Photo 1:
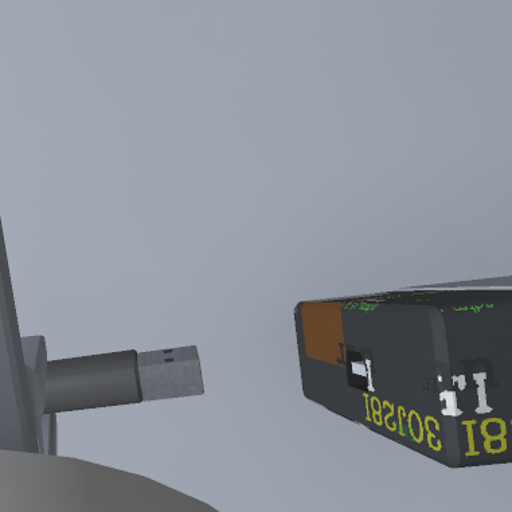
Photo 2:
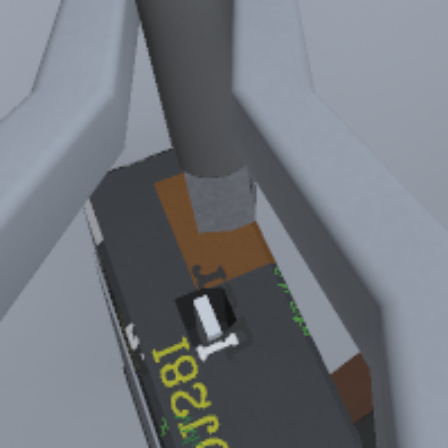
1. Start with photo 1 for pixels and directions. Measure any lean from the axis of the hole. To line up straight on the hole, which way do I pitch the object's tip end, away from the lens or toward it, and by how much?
Away from the lens, 8°
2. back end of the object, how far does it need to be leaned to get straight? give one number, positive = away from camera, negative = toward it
-8°
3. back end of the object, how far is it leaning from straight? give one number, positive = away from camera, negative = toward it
+8°
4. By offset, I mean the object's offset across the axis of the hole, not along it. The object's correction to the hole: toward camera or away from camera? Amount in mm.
Away from camera, 2.7 mm.
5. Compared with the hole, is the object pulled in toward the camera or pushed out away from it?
Pulled in
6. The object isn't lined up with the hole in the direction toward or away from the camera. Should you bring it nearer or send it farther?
Farther
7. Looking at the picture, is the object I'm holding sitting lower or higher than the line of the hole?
higher
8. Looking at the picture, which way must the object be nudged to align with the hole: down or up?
Down
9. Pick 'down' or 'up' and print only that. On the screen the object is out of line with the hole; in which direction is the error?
up
